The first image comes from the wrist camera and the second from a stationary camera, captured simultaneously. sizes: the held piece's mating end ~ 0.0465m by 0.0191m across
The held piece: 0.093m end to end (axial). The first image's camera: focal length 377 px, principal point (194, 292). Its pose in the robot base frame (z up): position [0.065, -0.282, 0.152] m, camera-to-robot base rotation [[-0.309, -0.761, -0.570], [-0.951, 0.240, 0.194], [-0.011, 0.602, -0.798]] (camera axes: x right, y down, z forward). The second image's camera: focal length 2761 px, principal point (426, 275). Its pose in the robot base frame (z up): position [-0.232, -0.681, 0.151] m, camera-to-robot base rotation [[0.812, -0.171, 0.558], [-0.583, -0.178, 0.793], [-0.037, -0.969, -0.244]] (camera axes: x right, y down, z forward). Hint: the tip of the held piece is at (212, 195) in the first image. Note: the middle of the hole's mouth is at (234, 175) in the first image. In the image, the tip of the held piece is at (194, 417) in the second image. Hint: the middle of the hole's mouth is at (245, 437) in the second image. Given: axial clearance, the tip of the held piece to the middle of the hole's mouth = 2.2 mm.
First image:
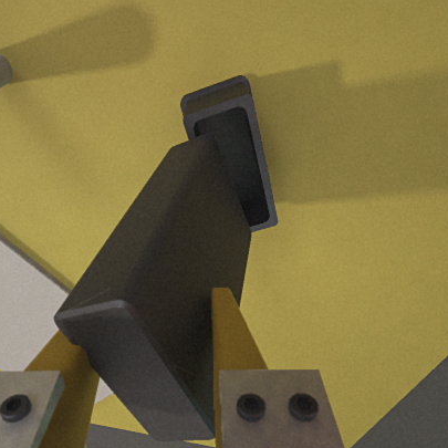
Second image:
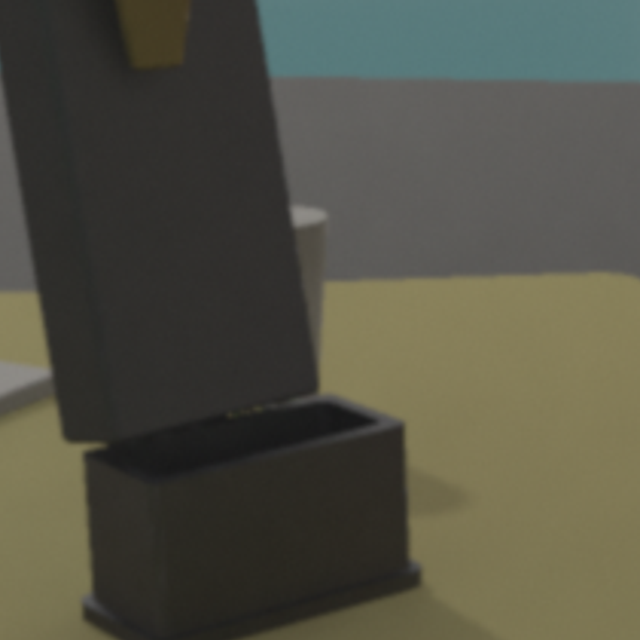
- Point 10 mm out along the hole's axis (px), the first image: (236, 185)
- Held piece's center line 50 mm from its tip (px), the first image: (185, 269)
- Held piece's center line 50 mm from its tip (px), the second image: (147, 140)
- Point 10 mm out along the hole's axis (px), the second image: (242, 382)
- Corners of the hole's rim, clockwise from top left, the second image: (100, 451), (325, 398), (387, 422), (158, 478)
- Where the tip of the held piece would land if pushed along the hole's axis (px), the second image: (195, 429)
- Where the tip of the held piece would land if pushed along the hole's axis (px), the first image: (212, 193)

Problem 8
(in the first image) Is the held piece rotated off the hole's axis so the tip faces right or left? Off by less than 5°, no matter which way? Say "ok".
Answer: Right

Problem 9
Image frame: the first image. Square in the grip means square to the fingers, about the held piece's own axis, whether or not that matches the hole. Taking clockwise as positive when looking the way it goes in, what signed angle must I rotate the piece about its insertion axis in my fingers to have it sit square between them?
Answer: 23°

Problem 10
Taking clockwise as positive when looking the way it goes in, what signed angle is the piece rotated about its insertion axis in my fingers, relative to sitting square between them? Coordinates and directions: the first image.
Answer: -23°

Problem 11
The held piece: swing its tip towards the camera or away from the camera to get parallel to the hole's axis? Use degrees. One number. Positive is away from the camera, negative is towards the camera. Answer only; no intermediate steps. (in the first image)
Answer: 2

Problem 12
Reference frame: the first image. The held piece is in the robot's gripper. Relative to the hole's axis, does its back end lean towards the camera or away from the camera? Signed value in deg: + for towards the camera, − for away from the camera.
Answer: -2

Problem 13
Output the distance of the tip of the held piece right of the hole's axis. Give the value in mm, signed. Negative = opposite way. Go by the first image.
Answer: -9.4

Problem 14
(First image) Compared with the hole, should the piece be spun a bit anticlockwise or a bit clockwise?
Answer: clockwise

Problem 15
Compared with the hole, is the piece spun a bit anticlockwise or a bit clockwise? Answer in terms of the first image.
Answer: anticlockwise

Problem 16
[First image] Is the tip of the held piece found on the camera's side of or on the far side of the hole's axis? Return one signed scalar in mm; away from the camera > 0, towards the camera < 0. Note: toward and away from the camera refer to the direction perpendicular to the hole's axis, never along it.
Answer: 5.7

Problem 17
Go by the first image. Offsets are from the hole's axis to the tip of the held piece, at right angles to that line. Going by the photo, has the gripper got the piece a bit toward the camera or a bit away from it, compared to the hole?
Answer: A bit away from the camera, 5.7 mm.

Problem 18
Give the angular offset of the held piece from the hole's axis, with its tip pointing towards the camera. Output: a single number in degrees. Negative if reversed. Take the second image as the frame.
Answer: 10

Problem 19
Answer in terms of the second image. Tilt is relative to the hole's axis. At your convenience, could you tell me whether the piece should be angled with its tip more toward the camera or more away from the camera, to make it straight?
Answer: Away
